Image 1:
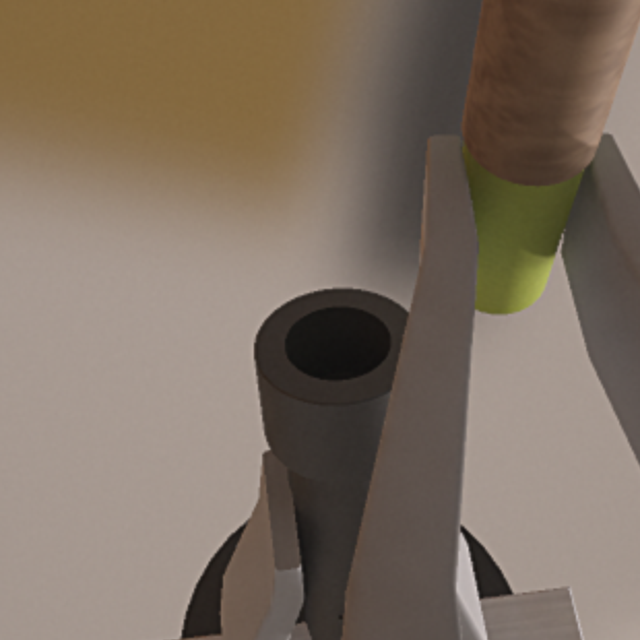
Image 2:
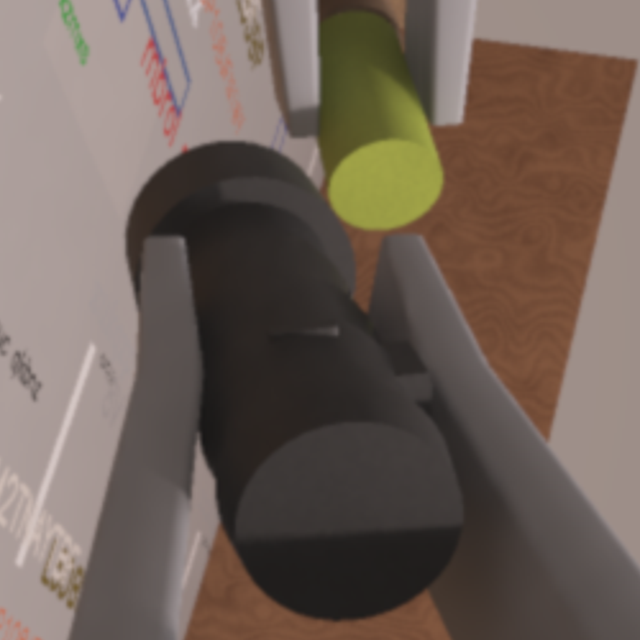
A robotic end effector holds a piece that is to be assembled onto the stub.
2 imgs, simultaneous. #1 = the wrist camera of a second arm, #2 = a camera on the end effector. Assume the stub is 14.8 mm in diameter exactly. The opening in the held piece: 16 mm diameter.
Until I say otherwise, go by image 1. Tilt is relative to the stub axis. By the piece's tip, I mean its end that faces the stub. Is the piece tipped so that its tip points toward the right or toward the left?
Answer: Its tip points toward the left.
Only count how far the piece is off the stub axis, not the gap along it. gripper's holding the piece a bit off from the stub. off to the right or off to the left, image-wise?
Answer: to the left
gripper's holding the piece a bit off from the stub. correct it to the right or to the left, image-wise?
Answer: to the right
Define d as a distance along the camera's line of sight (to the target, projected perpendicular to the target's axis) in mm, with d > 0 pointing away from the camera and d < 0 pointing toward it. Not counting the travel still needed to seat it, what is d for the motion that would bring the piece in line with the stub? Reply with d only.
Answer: 8.7
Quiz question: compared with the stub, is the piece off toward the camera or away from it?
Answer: Toward it
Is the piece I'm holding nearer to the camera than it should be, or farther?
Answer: It's nearer than it should be.
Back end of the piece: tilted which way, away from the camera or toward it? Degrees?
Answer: Toward the camera, 20°
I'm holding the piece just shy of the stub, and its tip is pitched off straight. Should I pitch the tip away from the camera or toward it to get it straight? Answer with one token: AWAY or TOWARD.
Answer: TOWARD
